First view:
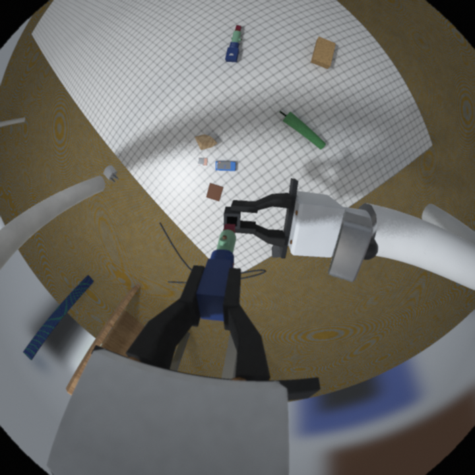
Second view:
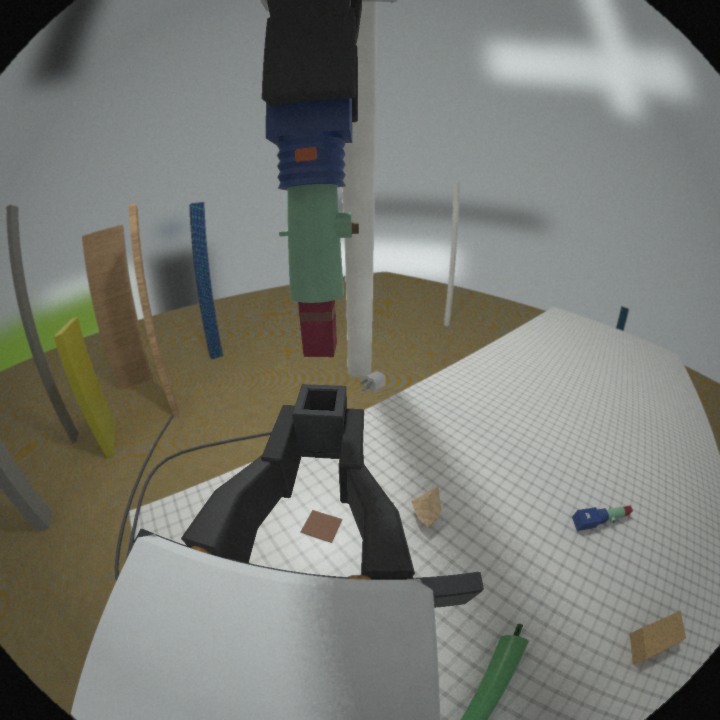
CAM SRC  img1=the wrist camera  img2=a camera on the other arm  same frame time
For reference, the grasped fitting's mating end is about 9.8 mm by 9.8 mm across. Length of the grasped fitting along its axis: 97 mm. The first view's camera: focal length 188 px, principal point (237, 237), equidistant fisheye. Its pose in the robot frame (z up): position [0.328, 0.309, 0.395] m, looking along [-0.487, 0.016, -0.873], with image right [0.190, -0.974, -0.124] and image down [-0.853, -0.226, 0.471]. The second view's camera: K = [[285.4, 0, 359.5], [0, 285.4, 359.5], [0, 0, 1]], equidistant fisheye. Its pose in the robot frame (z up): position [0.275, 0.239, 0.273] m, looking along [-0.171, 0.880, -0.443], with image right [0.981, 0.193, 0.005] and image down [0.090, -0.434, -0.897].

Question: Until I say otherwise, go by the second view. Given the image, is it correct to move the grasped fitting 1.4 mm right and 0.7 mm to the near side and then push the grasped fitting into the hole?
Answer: Not yet. That move goes the wrong way. Tilt the grasped fitting's tail end 3° to the near side, pivoting on its tip. Move the grasped fitting 1.4 mm left and 0.7 mm to the near side. Then push it straight in.
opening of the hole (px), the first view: (232, 221)
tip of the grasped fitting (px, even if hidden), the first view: (230, 228)
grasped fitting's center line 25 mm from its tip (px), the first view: (227, 241)
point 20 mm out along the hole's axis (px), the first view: (231, 229)
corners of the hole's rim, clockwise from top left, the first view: (226, 216), (237, 216), (237, 226), (226, 226)
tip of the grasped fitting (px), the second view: (320, 350)
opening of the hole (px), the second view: (320, 399)
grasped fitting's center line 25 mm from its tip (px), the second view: (315, 276)
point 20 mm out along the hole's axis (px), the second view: (316, 352)
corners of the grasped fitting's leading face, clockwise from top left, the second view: (309, 344), (336, 344), (333, 357), (304, 357)
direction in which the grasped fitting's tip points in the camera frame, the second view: [0.01, 0.87, 0.49]
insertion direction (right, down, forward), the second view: [-0.02, 0.85, 0.53]
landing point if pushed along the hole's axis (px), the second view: (324, 397)
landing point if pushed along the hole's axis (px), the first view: (231, 220)

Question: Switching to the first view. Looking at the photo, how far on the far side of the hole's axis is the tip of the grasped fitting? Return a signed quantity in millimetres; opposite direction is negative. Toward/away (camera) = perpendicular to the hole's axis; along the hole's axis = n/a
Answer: -1.1
